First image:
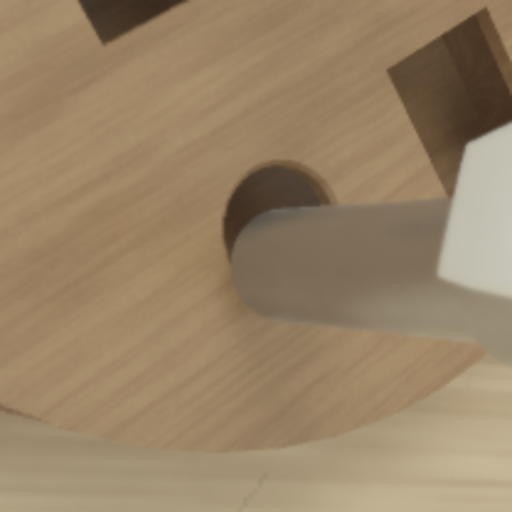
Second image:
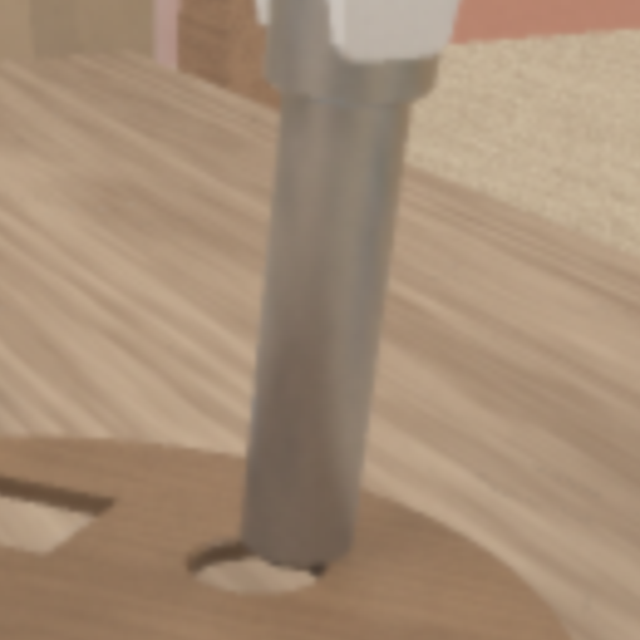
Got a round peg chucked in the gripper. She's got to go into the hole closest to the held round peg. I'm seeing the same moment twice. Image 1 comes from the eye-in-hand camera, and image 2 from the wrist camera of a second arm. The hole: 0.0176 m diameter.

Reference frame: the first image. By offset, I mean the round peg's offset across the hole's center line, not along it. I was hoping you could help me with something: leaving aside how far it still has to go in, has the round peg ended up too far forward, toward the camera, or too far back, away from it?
forward

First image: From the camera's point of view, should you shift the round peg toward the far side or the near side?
The far side

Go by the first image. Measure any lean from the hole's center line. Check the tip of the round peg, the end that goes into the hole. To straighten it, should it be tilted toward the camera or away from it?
Toward the camera

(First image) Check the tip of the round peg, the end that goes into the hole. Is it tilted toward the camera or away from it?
Away from it

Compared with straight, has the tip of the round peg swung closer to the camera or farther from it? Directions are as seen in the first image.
farther

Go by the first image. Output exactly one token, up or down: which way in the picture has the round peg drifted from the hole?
down
